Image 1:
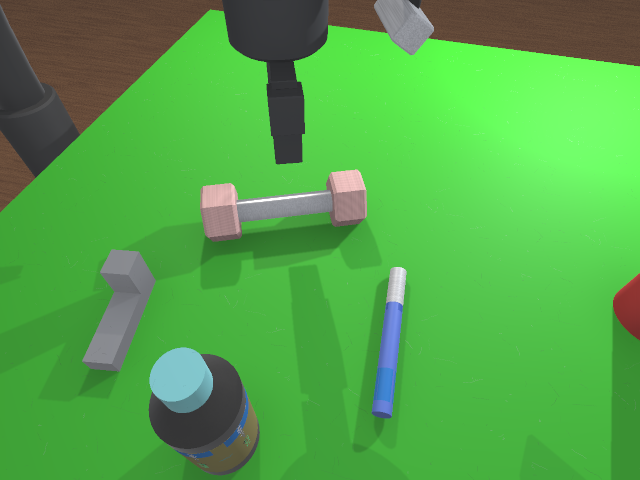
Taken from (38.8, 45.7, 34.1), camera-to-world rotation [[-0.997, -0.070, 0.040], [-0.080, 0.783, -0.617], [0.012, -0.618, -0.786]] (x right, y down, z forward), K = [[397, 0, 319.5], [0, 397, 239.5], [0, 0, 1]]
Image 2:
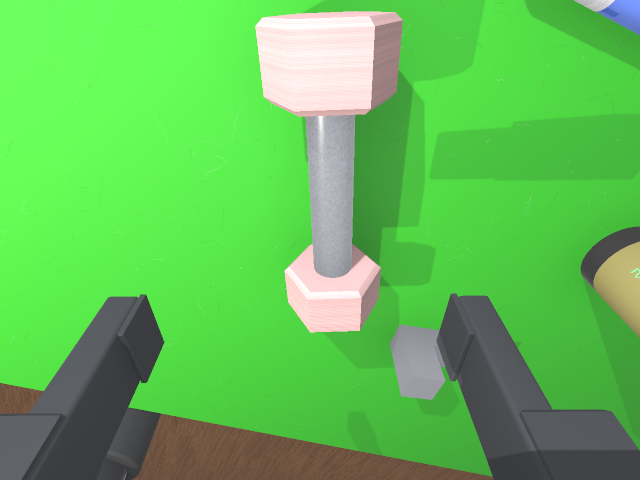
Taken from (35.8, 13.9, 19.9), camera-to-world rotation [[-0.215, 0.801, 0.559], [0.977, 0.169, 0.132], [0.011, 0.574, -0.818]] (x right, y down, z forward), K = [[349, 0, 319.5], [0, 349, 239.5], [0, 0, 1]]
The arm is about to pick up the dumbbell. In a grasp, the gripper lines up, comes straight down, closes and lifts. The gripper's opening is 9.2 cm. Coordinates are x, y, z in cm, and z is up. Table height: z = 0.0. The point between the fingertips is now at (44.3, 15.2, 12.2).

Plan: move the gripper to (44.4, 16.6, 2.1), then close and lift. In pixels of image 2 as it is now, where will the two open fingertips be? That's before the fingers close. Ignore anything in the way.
(248, 188) and (410, 188)

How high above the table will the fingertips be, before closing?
2.1 cm

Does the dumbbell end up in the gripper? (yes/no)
yes

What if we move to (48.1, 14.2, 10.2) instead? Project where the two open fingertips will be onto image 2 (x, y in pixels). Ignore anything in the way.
(152, 339) and (369, 338)

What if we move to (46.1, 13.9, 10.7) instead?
(139, 316) and (380, 315)

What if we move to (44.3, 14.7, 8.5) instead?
(176, 248) and (403, 247)

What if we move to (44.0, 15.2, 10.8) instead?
(170, 283) and (434, 282)

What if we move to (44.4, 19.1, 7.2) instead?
(286, 248) and (488, 248)

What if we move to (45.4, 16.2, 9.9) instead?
(205, 296) and (436, 296)
